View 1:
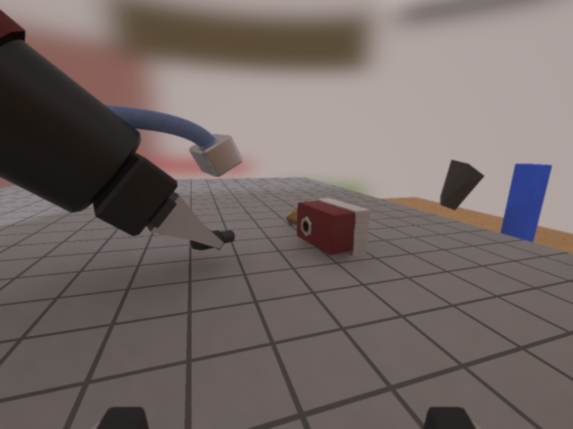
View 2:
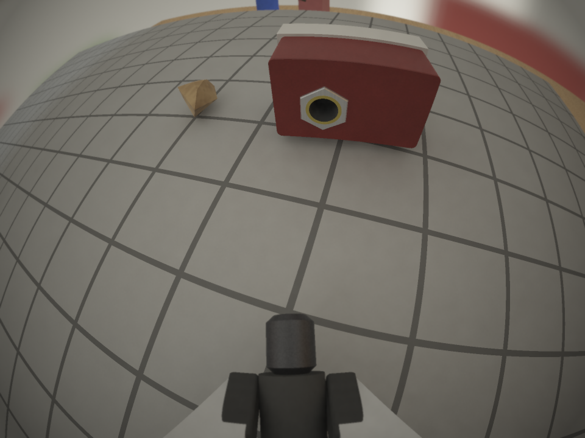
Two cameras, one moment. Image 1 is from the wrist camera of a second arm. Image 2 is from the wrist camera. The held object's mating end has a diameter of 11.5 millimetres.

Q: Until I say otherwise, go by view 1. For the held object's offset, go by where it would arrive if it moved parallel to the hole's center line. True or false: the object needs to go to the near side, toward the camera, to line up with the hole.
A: True
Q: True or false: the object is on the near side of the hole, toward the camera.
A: False
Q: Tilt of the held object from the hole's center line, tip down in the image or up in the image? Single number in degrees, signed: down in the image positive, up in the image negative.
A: -3
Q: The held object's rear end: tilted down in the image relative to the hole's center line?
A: yes
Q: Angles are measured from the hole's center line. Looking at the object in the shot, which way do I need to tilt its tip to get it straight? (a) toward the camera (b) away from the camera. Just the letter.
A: a
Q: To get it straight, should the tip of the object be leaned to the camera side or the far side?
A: Lean it 9° to the camera side.
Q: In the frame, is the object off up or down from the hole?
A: up
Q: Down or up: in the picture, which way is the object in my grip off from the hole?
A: up
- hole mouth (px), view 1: [305, 226]
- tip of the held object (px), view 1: [233, 235]
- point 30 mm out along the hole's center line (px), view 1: [280, 230]
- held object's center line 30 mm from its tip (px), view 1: [201, 241]
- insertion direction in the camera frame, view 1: [0.88, -0.09, 0.46]
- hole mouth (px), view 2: [323, 110]
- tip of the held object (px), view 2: [289, 315]
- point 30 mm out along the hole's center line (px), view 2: [318, 164]
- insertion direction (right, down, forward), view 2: [0.14, -0.86, 0.49]
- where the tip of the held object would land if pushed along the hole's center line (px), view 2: [317, 110]
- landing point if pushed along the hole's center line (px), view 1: [304, 226]
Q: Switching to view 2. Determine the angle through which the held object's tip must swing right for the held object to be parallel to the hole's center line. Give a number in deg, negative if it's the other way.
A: 10
